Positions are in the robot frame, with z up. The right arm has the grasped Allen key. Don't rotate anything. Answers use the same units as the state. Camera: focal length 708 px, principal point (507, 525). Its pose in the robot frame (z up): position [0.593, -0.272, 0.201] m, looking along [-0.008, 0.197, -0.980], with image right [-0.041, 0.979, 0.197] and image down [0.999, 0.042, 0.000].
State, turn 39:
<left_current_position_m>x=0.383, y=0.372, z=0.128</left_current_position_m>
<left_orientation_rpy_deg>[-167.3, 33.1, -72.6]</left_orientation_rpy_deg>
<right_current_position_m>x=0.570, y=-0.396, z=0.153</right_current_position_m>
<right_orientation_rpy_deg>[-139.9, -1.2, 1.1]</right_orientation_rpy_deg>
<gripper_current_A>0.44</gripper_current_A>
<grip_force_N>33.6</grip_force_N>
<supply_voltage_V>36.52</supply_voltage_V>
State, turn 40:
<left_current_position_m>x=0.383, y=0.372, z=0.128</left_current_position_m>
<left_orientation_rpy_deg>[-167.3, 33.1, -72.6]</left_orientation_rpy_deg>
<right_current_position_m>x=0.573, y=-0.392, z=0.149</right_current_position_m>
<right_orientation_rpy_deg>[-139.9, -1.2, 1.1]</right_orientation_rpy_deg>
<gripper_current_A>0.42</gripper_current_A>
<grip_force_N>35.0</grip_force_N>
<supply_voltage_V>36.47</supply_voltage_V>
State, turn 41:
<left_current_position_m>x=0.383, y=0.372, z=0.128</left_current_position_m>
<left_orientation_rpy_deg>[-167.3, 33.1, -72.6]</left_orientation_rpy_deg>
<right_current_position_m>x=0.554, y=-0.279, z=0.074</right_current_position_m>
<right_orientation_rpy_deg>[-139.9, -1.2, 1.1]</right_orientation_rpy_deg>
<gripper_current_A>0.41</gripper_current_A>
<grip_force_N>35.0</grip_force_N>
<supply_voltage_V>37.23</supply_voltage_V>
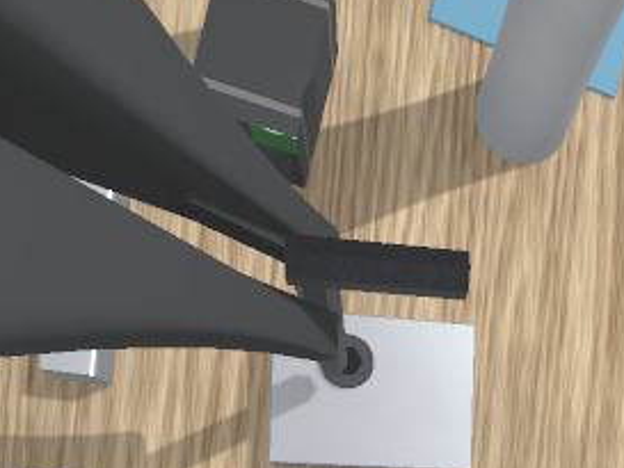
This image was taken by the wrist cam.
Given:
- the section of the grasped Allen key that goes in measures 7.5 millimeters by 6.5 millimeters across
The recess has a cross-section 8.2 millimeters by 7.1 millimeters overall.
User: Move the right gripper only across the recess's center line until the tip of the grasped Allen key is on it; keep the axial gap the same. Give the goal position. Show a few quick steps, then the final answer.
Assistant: Now at x=0.554, y=-0.279, z=0.074
Move by x=-0.003, y=0.003, z=0.000
x: 0.554 - 0.003 = 0.551
y: -0.279 + 0.003 = -0.276
z: 0.074 + 0.000 = 0.074
So: x=0.551, y=-0.276, z=0.074

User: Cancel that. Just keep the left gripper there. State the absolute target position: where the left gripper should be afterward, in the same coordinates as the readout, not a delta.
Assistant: x=0.383, y=0.372, z=0.128
